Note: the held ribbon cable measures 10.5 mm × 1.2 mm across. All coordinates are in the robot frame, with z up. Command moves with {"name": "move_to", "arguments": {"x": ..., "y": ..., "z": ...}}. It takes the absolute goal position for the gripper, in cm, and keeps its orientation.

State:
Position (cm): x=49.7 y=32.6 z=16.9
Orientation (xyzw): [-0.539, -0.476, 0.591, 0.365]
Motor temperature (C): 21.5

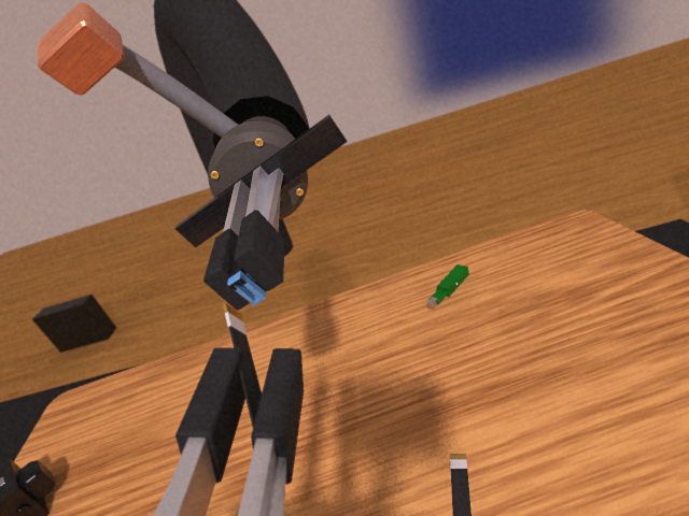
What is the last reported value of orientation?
[-0.539, -0.476, 0.591, 0.365]
